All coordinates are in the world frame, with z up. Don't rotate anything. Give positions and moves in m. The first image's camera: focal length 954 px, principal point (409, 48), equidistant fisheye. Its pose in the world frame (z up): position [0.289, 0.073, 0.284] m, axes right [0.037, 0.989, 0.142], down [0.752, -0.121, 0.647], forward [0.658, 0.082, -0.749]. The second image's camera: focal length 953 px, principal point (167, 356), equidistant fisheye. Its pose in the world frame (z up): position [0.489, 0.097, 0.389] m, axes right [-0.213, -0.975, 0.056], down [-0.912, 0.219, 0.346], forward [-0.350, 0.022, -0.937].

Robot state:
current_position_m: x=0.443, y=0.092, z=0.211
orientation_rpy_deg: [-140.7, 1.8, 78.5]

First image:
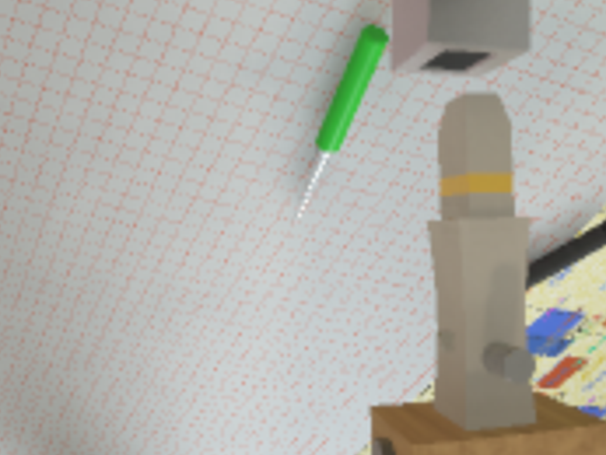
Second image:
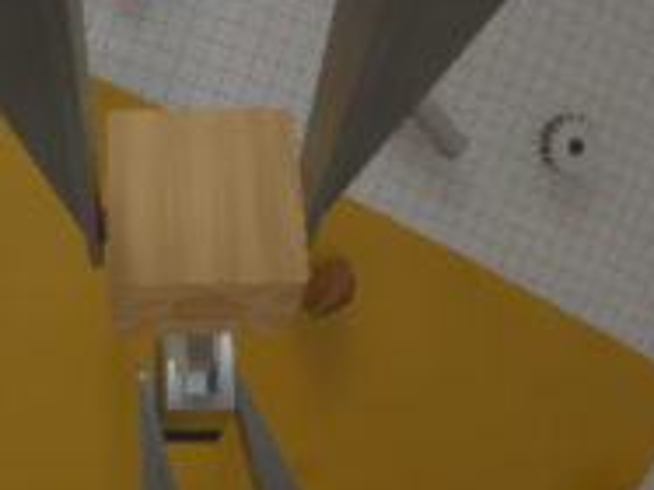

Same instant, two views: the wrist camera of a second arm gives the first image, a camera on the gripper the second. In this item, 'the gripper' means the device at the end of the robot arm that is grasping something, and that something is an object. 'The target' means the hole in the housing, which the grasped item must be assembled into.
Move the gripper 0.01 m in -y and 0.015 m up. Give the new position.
x=0.443, y=0.082, z=0.226
